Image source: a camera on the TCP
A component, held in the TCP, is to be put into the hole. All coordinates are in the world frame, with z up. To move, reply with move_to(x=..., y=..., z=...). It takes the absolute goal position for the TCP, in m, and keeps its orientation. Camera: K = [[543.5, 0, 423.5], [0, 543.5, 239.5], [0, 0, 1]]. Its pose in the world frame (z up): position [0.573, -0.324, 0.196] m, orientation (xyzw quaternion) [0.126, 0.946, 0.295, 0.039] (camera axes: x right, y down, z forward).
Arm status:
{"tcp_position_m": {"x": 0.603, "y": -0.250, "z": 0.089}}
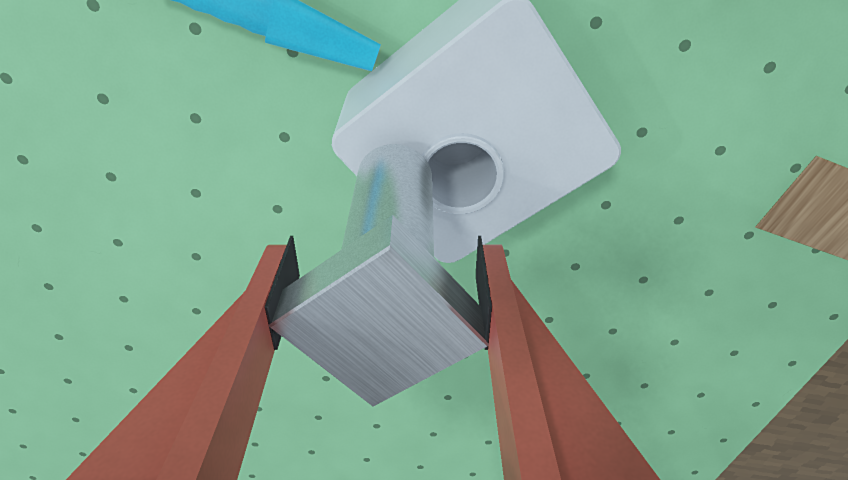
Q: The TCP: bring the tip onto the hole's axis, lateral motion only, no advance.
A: move_to(x=0.584, y=-0.243, z=0.089)
